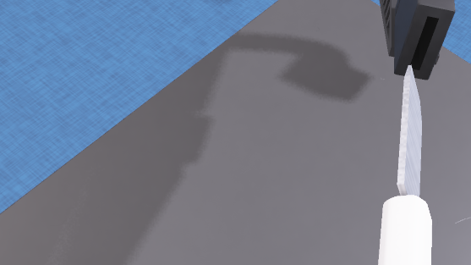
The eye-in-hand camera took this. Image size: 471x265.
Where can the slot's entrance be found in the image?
(423, 44)
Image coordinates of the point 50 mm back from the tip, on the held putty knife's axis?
(407, 221)
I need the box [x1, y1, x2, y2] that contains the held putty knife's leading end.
[408, 64, 420, 101]
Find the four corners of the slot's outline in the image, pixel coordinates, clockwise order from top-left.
(427, 16), (439, 18), (419, 70), (408, 68)
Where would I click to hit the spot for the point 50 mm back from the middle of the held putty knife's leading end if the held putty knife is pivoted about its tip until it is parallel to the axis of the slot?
(416, 222)
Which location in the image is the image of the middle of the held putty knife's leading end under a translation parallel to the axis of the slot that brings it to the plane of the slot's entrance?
(413, 55)
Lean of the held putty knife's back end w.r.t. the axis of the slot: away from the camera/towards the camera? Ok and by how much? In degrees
Towards, 1°
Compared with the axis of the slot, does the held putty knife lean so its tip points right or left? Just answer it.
Right
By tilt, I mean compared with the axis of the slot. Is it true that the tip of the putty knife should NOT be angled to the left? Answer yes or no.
no
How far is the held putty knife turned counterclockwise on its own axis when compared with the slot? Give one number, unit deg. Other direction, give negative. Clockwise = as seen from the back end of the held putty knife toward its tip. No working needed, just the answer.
25
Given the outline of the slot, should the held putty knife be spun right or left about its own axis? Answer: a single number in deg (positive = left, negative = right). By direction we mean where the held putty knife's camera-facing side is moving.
-25
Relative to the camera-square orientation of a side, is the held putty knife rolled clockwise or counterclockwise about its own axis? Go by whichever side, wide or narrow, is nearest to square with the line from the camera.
Counterclockwise
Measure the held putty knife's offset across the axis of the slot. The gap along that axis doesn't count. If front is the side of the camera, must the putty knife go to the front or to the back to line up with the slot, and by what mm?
To the front, 4.7 mm.
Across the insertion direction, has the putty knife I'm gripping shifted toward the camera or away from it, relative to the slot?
It has shifted away from the camera.
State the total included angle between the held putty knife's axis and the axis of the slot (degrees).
3°
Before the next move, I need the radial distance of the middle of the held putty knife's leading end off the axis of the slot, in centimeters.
0.56 cm
